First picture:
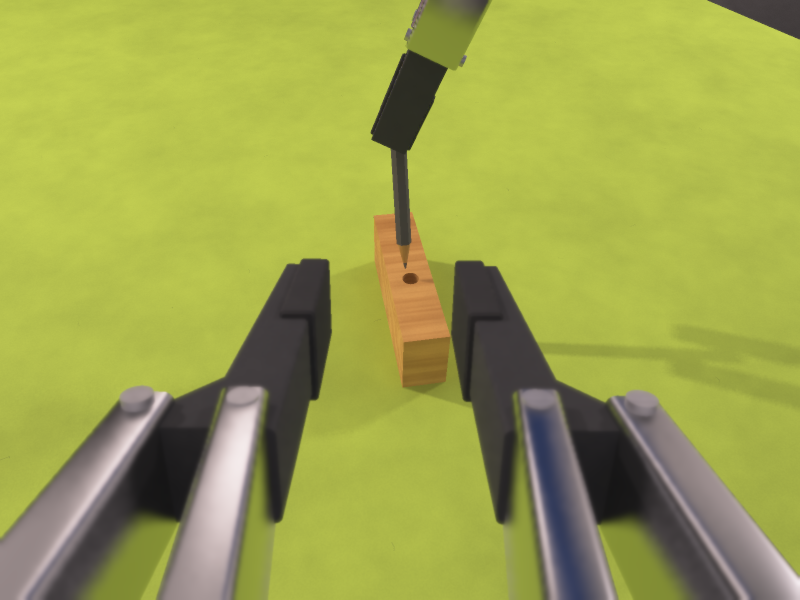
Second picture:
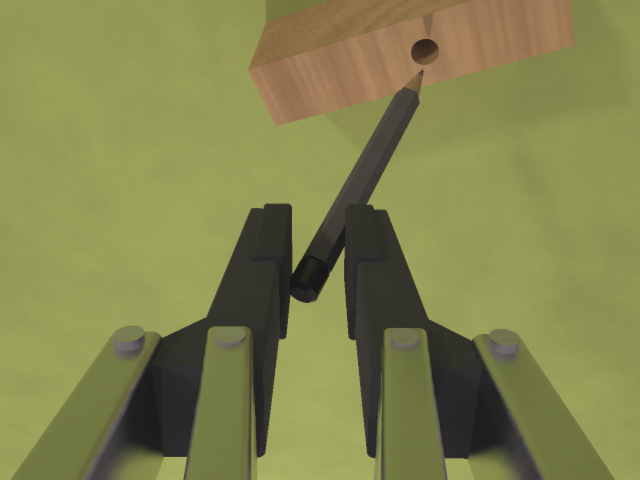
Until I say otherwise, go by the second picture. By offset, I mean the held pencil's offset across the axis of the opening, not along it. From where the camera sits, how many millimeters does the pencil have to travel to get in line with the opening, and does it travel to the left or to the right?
1 mm, to the right
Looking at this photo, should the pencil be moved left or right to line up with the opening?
It should be moved right.
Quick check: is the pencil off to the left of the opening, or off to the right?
It's off to the left.
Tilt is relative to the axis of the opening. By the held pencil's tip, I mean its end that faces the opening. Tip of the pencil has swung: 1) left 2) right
2
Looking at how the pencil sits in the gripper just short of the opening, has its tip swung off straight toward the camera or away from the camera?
Its tip has swung 5° toward the camera.
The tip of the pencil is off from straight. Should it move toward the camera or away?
away
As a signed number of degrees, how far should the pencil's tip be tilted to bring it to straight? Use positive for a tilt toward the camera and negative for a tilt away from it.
-5°
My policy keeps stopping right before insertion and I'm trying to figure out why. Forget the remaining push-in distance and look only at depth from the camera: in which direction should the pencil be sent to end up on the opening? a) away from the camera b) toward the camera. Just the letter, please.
b
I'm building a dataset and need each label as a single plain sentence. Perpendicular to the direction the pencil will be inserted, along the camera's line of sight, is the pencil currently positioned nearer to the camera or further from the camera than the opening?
It is positioned further from the camera.
